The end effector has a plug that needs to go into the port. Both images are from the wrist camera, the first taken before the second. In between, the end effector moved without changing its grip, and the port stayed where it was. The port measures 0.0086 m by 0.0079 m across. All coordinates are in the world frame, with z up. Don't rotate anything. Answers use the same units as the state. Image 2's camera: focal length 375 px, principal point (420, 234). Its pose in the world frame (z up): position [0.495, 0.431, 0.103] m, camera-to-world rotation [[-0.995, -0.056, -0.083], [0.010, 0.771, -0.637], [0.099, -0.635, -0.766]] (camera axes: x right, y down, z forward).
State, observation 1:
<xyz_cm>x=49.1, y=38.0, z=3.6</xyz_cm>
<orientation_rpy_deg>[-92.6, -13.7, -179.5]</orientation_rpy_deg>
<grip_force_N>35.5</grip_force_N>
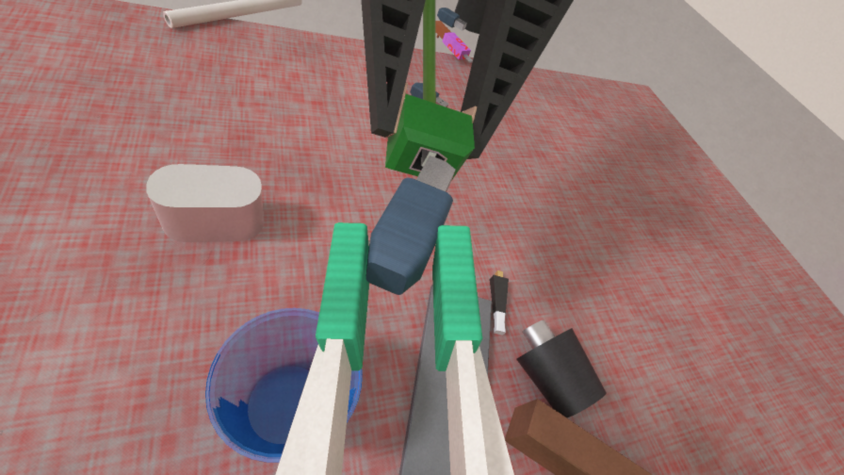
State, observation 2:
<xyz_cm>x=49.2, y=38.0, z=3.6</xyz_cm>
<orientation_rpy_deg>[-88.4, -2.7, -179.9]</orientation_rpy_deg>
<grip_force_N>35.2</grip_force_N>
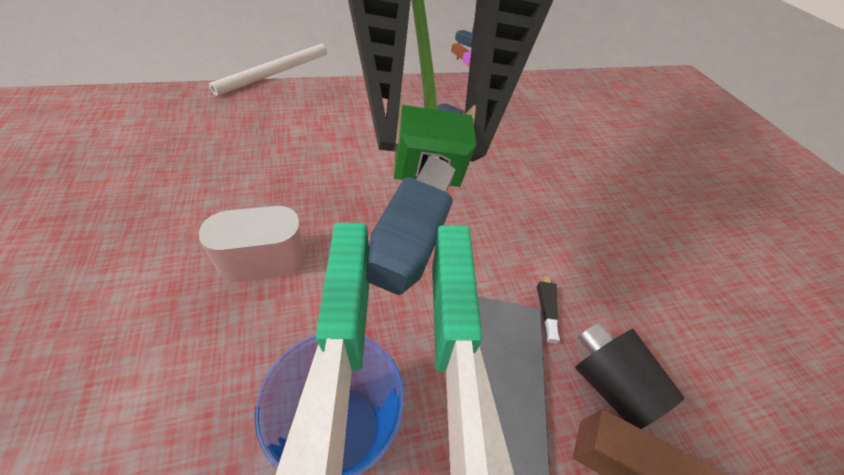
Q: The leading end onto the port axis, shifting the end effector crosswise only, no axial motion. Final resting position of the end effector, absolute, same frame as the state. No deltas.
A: x=49.2, y=37.9, z=2.8
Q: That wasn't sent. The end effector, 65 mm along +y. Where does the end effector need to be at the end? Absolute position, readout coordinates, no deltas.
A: x=49.2, y=44.5, z=3.6
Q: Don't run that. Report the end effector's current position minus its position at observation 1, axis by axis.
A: x=0.1, y=0.0, z=0.0
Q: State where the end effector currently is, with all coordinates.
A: x=49.2, y=38.0, z=3.6
